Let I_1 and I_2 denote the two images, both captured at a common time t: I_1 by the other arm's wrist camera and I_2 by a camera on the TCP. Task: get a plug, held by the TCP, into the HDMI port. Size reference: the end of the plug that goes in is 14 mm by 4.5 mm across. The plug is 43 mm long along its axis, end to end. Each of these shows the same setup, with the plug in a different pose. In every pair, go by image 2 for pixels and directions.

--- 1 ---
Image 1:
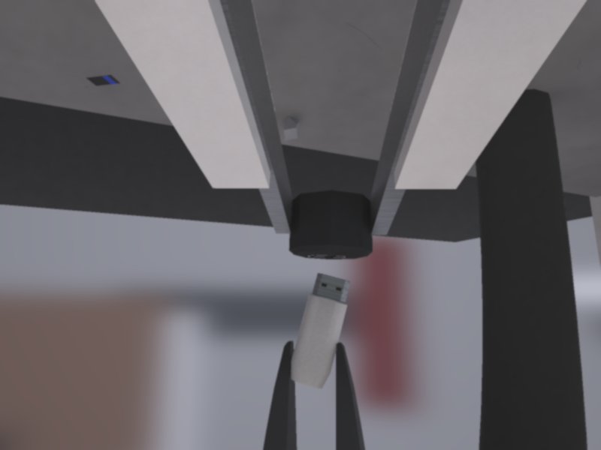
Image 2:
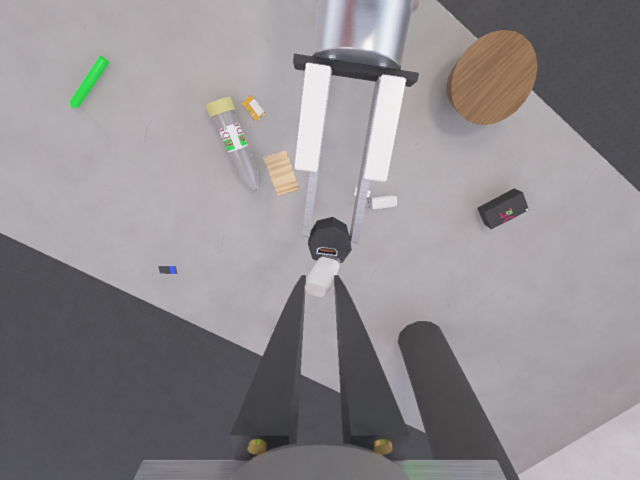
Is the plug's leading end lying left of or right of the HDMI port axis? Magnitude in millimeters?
Right, 2.9 mm
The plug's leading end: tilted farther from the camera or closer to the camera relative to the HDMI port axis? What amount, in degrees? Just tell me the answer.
Farther, 2°
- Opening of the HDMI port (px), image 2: (327, 251)
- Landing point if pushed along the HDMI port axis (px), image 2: (331, 253)
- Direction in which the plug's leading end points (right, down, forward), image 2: [0.26, -0.38, 0.89]

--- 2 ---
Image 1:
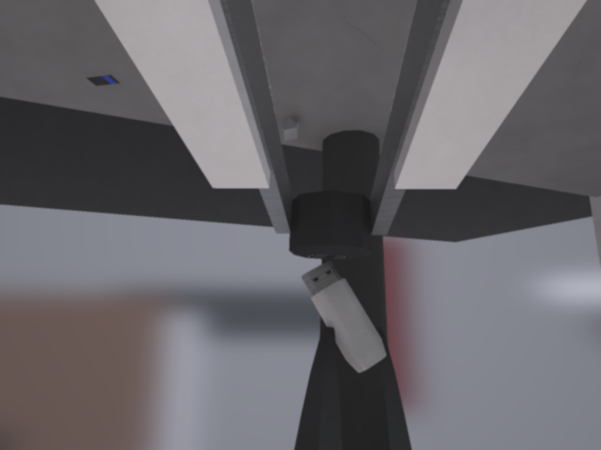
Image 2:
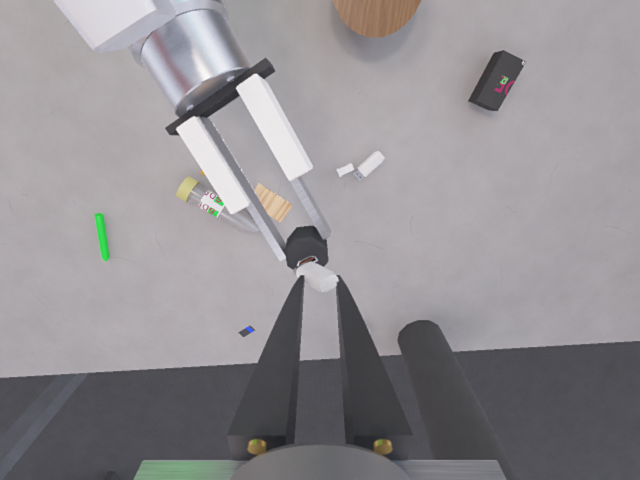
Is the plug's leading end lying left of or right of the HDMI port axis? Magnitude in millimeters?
Left, 3.6 mm
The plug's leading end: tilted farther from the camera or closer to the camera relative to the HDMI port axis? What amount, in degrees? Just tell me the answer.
Farther, 20°
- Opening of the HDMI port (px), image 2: (306, 261)
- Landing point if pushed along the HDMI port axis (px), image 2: (301, 264)
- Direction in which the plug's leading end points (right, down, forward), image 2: [-0.45, -0.14, 0.88]

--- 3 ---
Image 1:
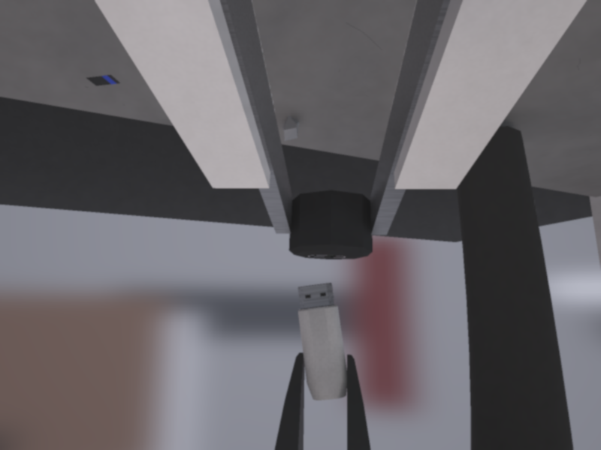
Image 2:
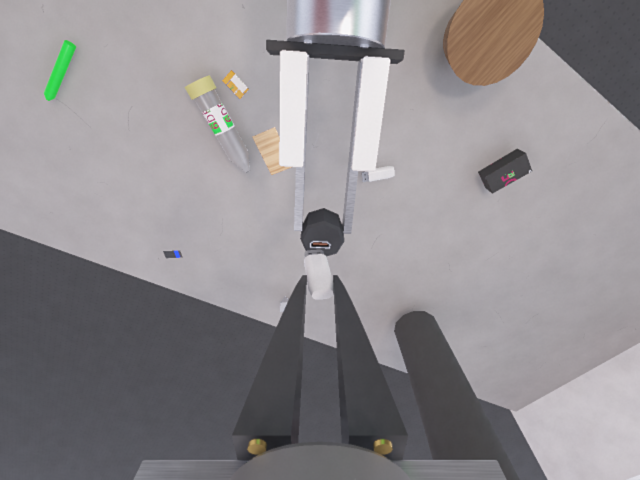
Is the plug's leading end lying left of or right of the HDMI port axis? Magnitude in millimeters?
Left, 4.7 mm
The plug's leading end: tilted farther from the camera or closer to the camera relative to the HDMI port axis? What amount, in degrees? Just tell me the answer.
Closer, 1°
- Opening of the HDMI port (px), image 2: (320, 244)
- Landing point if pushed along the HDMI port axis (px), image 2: (314, 243)
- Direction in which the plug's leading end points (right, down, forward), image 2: [-0.14, -0.56, 0.81]

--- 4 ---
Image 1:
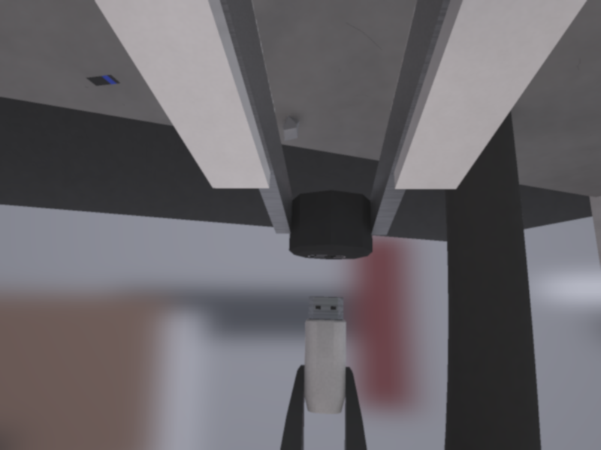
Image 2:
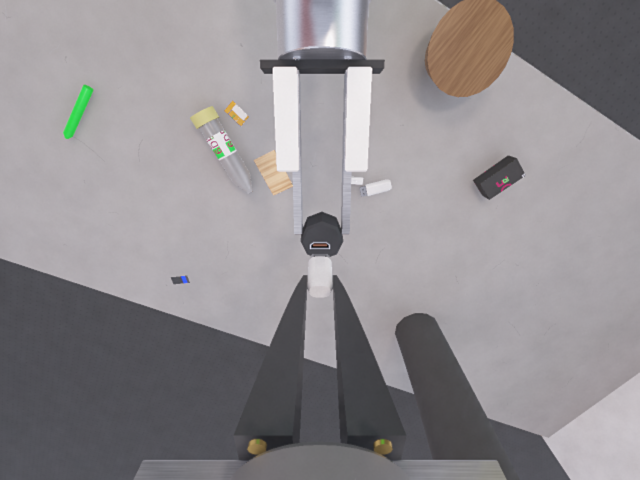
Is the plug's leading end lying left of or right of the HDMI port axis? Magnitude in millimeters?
0.0 mm
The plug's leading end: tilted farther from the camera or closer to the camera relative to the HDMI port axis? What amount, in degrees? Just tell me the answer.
0°
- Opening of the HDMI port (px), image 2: (320, 245)
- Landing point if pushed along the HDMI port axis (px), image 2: (319, 245)
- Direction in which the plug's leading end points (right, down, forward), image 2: [0.00, -0.45, 0.89]

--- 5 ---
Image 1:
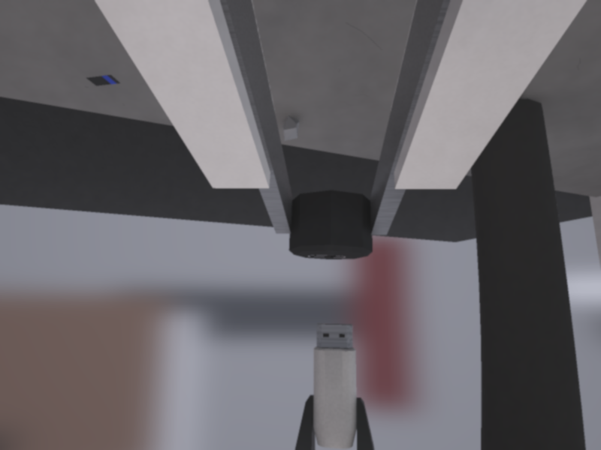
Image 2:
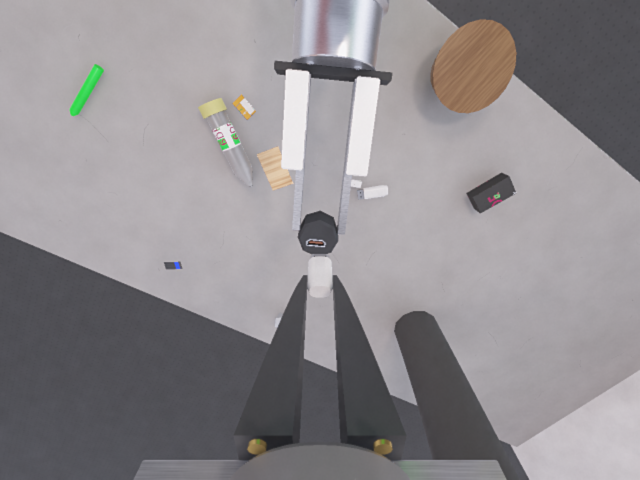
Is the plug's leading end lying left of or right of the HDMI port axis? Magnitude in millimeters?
Right, 3.6 mm
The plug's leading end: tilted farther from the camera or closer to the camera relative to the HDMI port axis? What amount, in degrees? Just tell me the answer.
0°
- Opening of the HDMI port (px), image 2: (315, 243)
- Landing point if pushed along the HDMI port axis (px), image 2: (320, 239)
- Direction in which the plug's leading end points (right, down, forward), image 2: [0.00, -0.45, 0.89]
